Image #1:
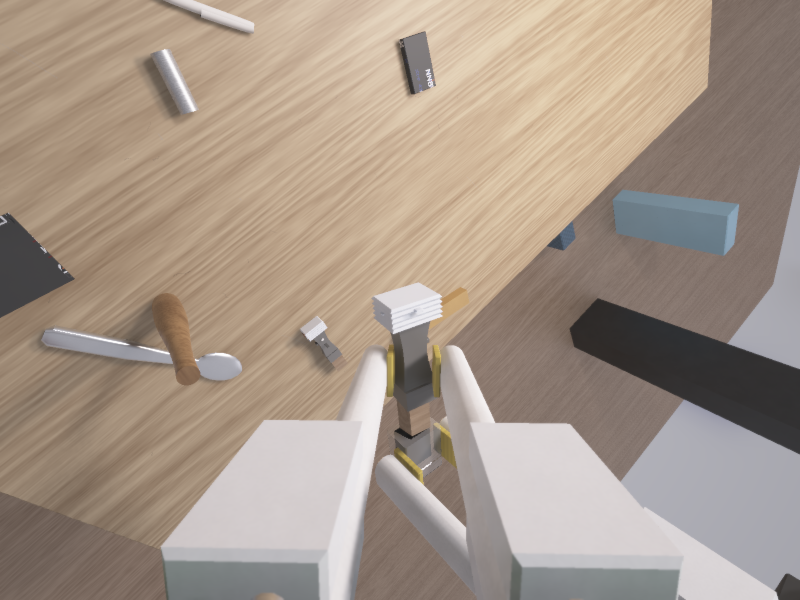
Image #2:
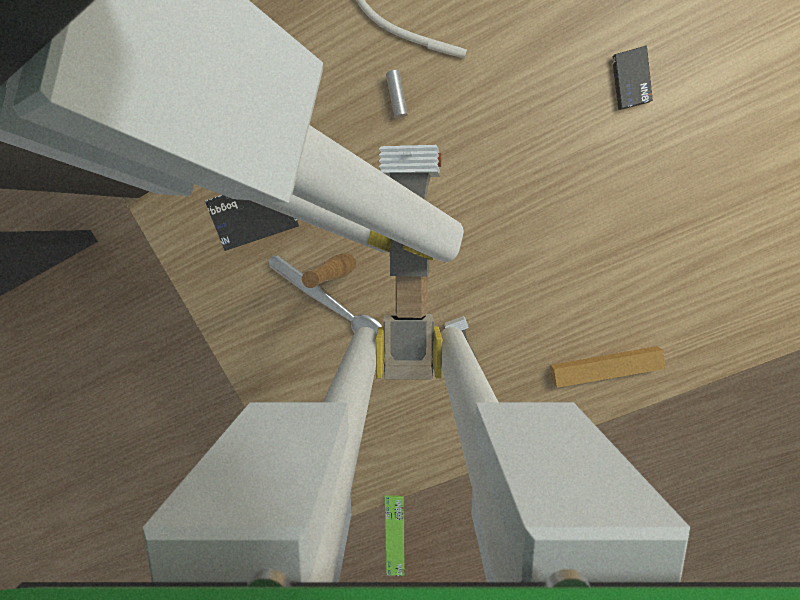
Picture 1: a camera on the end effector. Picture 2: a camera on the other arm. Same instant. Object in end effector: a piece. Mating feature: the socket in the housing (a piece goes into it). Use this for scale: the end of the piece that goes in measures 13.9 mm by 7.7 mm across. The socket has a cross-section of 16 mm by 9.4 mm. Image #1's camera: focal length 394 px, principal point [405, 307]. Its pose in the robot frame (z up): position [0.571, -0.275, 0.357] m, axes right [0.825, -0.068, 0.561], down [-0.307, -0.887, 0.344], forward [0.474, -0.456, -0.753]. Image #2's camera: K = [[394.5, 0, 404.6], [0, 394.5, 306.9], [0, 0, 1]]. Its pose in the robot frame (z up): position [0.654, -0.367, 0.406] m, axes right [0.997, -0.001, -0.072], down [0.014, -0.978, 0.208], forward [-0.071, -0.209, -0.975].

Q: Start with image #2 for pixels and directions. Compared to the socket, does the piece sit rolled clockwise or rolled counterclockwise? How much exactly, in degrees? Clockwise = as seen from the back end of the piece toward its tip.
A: Clockwise, 8°
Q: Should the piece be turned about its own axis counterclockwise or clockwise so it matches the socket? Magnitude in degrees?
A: Counterclockwise, 8°
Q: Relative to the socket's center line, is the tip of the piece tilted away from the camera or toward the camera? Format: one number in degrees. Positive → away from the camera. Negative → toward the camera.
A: 0
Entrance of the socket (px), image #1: [413, 427]
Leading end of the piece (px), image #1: [416, 426]
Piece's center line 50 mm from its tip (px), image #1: [409, 332]
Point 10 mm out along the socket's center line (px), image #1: [412, 411]
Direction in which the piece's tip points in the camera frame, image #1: [0.08, 0.89, 0.45]
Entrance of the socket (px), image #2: [408, 317]
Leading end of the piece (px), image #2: [410, 315]
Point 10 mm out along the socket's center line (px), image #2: [408, 294]
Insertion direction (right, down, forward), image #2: [0.00, 0.98, 0.20]
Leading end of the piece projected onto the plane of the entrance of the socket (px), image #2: [410, 318]
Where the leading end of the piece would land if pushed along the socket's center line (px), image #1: [417, 428]
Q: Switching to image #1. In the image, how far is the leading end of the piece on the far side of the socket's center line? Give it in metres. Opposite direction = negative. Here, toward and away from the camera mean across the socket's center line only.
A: -0.001
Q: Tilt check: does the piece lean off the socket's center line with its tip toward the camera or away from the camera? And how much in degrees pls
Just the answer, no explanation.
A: 0°
